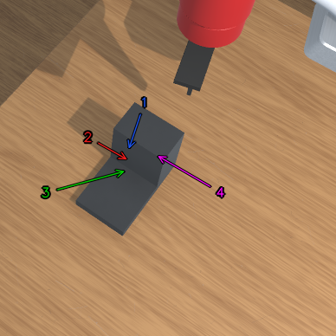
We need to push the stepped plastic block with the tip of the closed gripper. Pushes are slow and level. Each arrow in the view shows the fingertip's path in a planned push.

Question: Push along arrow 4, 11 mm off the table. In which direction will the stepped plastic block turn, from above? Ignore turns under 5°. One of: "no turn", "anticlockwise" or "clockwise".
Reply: anticlockwise
